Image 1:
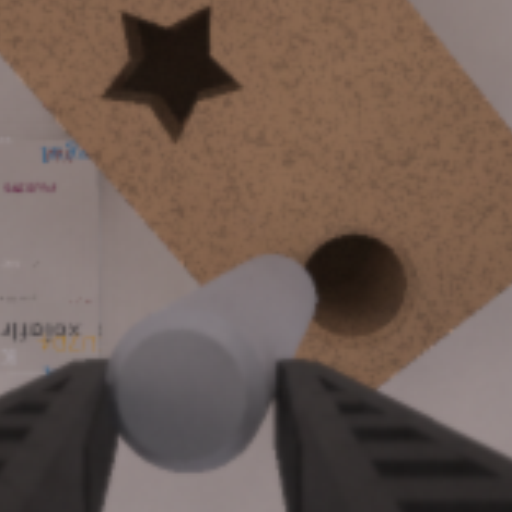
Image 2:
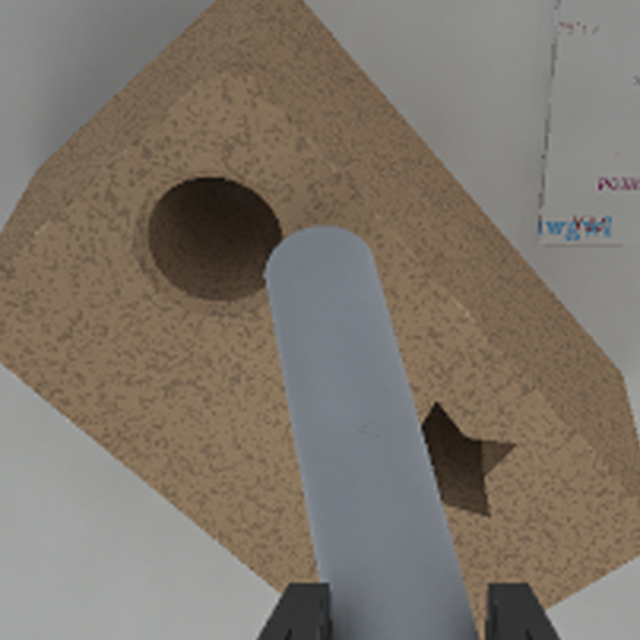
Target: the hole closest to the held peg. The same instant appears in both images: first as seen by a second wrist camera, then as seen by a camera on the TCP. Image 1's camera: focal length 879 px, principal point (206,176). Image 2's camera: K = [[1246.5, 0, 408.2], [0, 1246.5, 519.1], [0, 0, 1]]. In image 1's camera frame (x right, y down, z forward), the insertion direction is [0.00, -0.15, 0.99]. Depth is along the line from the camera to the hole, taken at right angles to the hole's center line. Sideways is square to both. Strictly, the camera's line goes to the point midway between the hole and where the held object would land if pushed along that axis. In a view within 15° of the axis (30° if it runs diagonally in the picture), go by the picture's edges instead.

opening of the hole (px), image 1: (354,288)
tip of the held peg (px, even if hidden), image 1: (272,297)
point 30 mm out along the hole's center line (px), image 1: (388,343)
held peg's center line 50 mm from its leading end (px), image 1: (226,346)
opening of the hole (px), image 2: (214,246)
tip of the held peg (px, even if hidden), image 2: (318,265)
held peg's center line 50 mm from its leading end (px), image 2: (378,528)
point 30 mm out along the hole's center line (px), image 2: (185,355)
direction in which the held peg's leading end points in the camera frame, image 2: [-0.18, -0.73, 0.66]
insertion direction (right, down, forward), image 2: [0.00, -0.63, 0.78]
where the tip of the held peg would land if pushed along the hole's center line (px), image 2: (320,246)
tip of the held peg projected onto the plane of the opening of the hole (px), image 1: (270,288)
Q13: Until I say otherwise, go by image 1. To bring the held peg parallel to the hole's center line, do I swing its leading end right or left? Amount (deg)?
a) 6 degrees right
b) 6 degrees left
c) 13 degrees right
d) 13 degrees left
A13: b
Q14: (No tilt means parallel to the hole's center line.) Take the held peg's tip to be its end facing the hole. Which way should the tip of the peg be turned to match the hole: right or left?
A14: Left
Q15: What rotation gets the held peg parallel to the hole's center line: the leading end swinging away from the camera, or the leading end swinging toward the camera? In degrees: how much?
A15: toward, 13 degrees
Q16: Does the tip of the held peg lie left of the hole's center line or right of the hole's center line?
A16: left
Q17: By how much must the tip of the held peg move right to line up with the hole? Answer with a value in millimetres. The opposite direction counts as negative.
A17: +14
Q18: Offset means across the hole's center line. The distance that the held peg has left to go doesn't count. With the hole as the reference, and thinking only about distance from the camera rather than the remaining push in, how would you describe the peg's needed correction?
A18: Further from the camera
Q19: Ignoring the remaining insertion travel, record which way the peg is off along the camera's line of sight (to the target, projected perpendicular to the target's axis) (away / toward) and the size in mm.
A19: Toward, 6 mm
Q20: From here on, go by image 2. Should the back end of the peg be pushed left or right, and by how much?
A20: Left, 13°
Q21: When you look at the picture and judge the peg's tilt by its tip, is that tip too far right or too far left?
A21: The tip is too far left.
